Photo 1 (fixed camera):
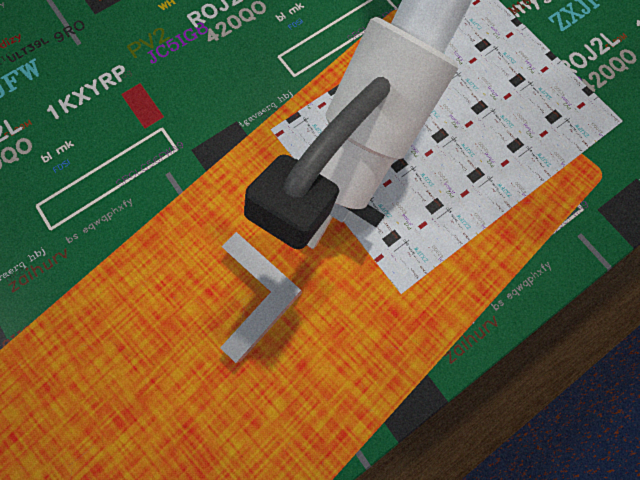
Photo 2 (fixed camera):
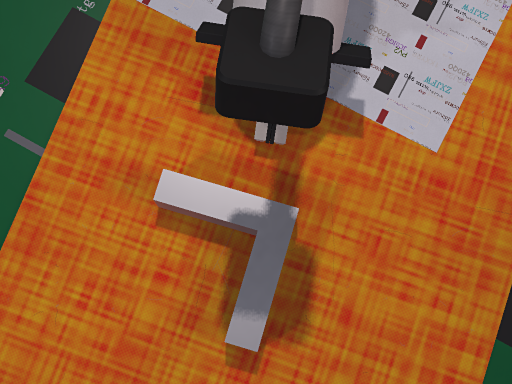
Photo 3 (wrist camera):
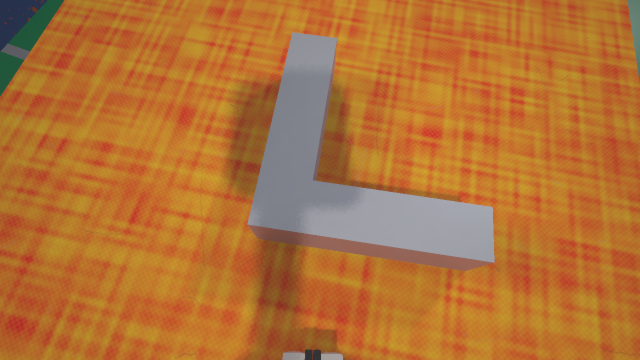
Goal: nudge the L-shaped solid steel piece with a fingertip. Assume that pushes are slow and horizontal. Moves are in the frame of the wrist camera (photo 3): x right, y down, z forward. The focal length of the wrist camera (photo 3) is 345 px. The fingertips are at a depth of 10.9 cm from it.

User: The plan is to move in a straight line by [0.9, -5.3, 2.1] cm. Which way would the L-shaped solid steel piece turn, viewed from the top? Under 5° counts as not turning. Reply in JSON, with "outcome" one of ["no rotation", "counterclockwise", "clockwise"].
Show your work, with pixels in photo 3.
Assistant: The push goes from [312, 357] to [338, 188].
In photo 3, it goes mostly up.
The center of mass is at [336, 172].
The push's line passes through the center of mass.
Pushing up, through the center of mass, slides it with almost no turn.
Answer: {"outcome": "no rotation"}

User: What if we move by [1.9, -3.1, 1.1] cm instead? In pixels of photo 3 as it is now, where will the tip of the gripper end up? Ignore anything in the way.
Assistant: [368, 251]
